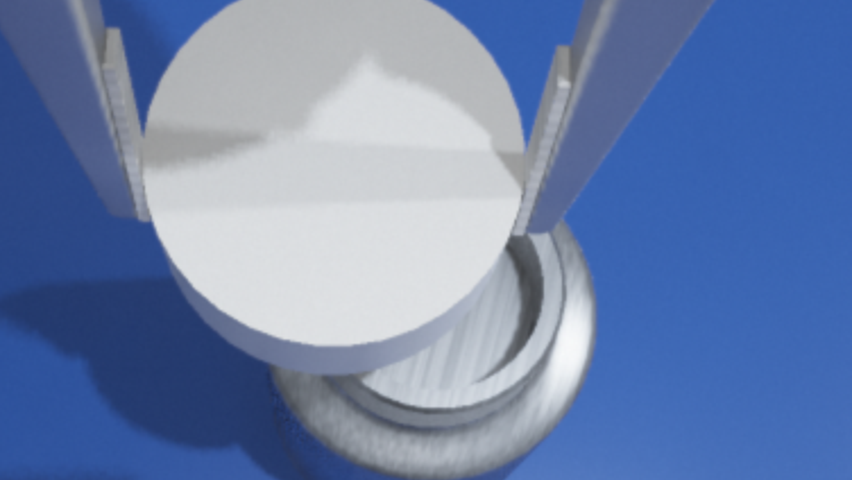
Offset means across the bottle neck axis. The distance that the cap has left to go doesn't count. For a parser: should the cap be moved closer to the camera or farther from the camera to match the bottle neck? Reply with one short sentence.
It should be moved farther from the camera.

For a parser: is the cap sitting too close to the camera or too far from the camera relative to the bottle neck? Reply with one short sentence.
It is too close to the camera.

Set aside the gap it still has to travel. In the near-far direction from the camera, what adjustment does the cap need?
Move it farther from the camera.

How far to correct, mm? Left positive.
-17 mm

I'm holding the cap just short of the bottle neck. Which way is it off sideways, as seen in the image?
Left.

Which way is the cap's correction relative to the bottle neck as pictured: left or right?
Right
